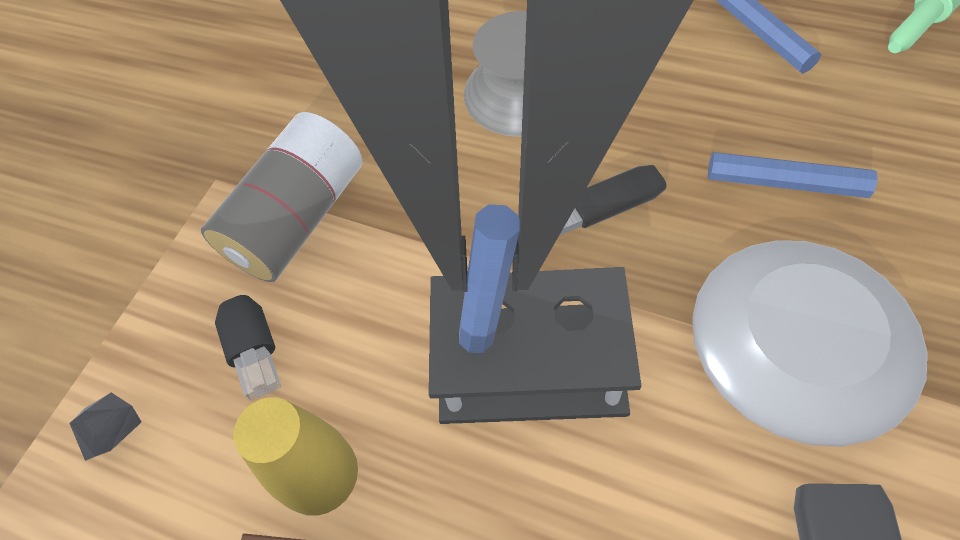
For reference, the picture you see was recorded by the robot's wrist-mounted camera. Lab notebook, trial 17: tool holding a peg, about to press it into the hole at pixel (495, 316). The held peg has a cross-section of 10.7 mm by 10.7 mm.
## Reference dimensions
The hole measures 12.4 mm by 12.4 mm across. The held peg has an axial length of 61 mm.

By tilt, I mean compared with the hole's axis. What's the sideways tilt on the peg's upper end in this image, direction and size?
Right, 9.4°
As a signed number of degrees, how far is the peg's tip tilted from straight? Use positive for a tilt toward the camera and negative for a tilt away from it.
+2.5°
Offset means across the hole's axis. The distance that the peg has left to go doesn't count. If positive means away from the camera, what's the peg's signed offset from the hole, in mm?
-6.9 mm
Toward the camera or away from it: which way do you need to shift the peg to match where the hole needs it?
Away
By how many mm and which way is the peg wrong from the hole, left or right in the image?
7.1 mm left
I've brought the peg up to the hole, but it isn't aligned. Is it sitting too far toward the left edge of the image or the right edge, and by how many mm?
The left edge, 7.1 mm
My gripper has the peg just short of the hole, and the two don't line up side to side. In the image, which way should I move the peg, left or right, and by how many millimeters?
Right, 7.1 mm
